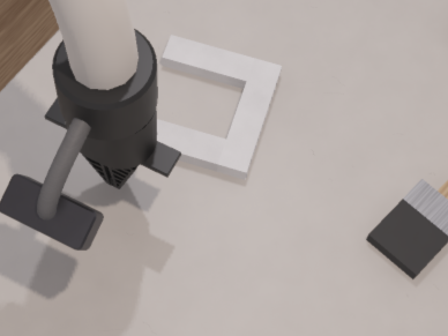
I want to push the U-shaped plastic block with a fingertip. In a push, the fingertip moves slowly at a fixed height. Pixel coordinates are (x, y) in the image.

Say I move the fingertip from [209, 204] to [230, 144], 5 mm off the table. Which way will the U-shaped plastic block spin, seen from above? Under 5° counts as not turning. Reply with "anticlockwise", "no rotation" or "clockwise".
anticlockwise
